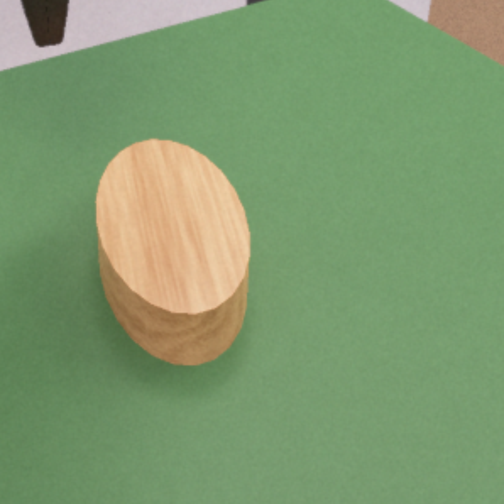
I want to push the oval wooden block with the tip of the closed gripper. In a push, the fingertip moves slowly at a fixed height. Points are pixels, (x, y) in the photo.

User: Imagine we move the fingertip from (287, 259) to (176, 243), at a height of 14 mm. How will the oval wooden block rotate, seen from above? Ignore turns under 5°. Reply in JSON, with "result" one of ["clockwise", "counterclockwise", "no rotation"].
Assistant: {"result": "no rotation"}
